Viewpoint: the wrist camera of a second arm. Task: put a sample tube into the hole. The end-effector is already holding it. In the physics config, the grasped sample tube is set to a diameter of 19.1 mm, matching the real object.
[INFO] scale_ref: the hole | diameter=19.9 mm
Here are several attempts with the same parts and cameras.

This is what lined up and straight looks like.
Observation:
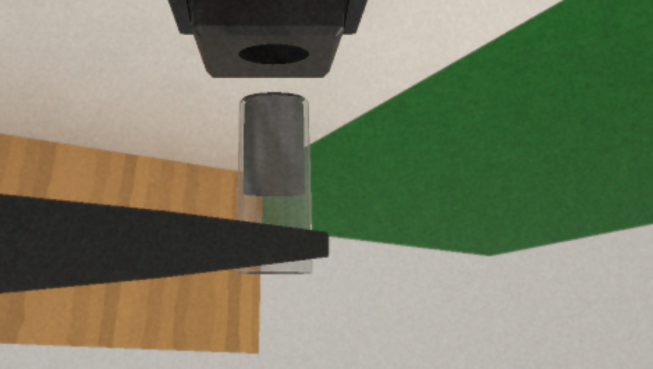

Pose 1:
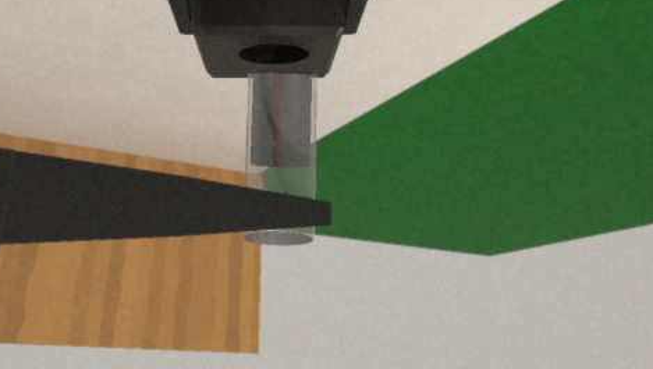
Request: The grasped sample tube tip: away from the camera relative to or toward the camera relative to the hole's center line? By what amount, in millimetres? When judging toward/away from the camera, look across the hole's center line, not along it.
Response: 0.8 mm toward
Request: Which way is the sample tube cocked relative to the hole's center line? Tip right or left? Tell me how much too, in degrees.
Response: 2 deg right
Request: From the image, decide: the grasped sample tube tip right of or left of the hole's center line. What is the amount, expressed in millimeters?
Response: 2.5 mm right
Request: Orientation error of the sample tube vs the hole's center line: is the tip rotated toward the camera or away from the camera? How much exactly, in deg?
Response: 11 deg toward

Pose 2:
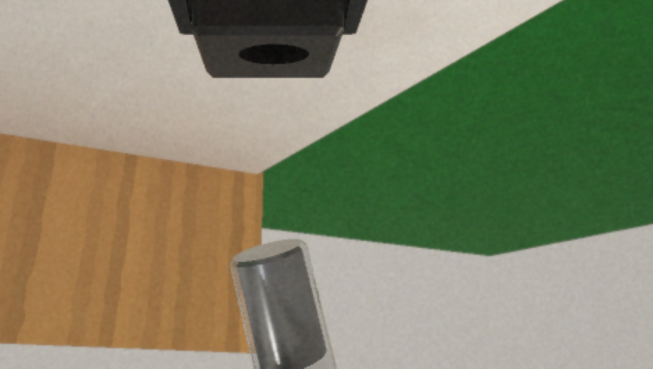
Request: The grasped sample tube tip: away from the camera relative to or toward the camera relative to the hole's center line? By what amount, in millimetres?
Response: 7.8 mm toward
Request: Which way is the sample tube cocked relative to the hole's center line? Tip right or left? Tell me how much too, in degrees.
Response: 14 deg left
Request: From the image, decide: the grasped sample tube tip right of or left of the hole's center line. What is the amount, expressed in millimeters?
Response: 1.7 mm left
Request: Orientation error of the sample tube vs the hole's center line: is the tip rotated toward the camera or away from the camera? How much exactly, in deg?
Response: 11 deg toward

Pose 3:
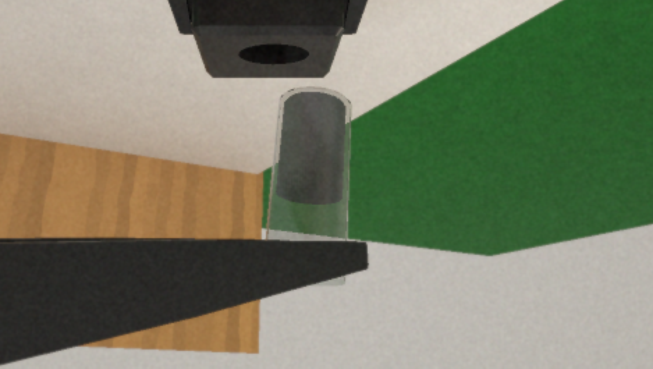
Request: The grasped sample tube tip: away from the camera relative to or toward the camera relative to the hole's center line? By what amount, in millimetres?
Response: 6.2 mm toward
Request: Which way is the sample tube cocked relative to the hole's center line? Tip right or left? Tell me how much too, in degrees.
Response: 5 deg right
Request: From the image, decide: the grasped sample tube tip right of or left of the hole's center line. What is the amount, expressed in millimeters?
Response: 11.1 mm right
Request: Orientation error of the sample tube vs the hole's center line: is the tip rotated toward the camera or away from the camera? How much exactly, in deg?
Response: 11 deg away

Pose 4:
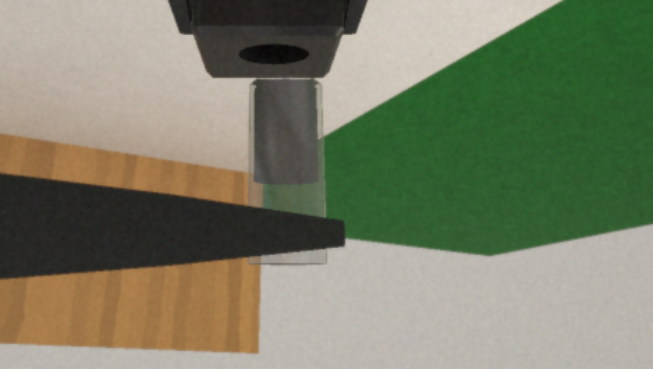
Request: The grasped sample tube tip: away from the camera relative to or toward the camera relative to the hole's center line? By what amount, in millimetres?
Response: 9.0 mm toward
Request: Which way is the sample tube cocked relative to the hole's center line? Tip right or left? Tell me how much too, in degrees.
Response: 0 deg
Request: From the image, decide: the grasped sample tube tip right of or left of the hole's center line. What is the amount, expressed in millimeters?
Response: 3.1 mm right
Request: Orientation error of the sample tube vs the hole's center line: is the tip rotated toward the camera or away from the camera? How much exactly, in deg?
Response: 0 deg

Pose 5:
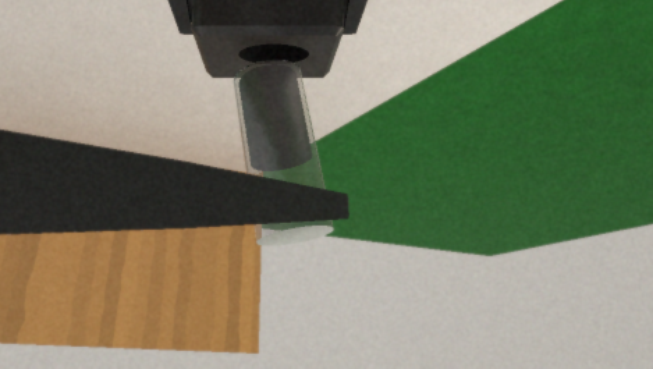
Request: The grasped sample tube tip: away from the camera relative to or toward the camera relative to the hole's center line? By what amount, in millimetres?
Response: 0.6 mm away
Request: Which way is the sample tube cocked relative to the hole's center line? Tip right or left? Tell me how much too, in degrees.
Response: 9 deg left
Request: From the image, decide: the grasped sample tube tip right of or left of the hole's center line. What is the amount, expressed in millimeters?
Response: 2.0 mm left
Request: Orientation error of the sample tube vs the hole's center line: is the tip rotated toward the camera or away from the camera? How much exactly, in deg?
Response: 10 deg away

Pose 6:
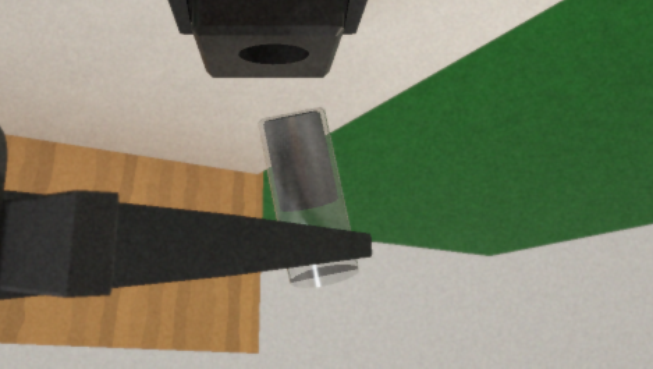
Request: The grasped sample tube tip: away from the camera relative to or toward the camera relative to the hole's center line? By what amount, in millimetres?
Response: 4.2 mm away
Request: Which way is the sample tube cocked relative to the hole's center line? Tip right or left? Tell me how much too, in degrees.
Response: 11 deg left
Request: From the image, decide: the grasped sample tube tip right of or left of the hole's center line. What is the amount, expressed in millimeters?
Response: 4.6 mm right
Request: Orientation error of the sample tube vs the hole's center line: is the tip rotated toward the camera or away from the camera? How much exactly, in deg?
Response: 12 deg toward

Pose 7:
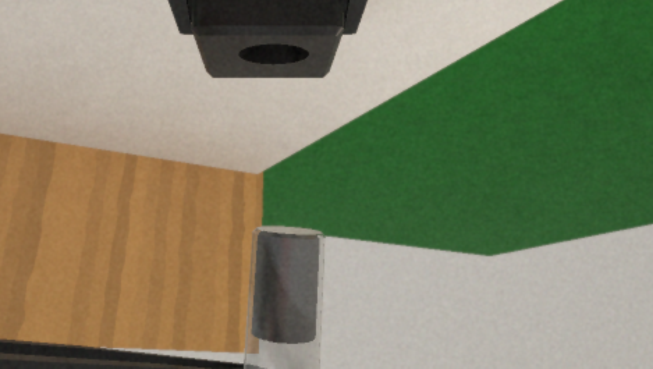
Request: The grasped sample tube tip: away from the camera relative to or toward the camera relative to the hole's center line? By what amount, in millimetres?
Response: 3.2 mm away
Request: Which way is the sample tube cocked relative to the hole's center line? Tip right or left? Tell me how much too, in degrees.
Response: 4 deg right
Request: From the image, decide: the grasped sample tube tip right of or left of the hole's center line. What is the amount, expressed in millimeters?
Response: 3.8 mm right
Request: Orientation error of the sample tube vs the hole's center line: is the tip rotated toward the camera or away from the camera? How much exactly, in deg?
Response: 7 deg toward
